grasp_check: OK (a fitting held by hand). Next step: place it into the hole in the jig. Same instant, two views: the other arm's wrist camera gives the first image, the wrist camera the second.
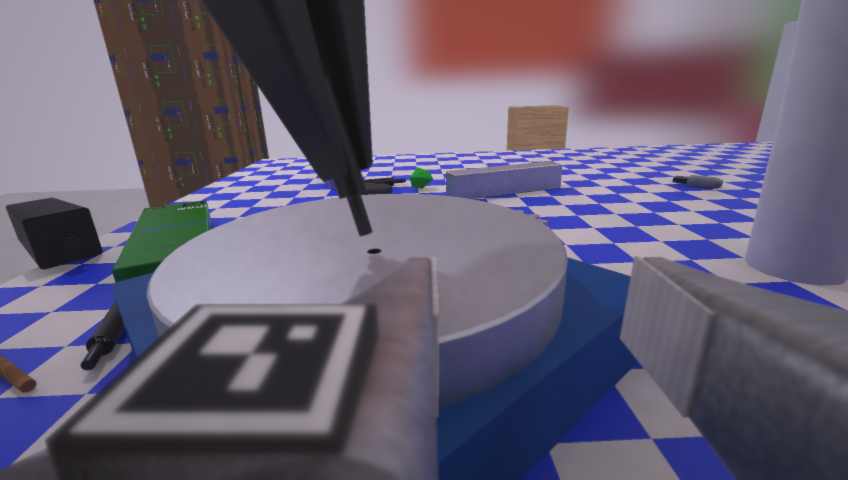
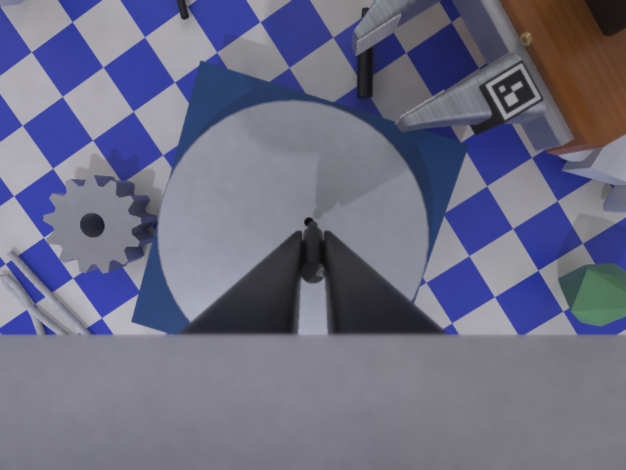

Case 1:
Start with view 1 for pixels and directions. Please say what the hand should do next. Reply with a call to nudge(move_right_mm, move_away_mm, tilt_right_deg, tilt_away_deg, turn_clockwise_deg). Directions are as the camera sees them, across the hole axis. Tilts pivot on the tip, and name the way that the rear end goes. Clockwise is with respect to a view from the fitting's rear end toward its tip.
nudge(2.0, 0.9, 13, -10, 0)
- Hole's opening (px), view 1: [374, 251]
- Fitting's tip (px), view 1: [366, 234]
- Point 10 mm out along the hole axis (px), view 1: [371, 220]
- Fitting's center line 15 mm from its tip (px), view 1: [350, 186]
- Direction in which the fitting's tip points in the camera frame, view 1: [0.28, 0.94, 0.21]
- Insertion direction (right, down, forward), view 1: [0.03, 0.94, 0.35]
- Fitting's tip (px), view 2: [313, 225]
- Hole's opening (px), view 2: [308, 222]
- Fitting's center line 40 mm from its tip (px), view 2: [313, 265]
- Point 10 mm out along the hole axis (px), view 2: [308, 223]
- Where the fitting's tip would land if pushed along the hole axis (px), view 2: [313, 224]
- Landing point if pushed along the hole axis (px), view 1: [367, 252]
